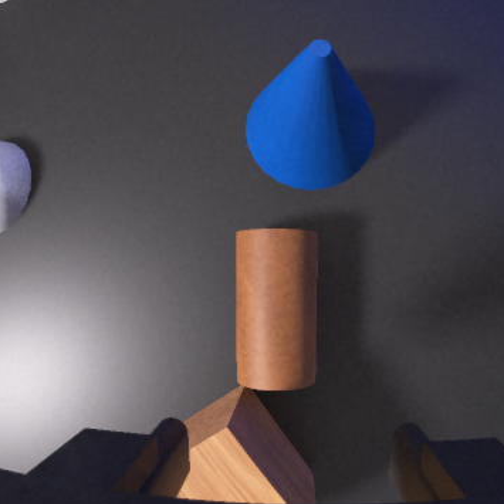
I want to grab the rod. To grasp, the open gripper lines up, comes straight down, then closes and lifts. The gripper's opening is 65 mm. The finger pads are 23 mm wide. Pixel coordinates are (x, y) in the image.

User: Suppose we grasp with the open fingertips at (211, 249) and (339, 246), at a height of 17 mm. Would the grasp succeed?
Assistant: Yes.
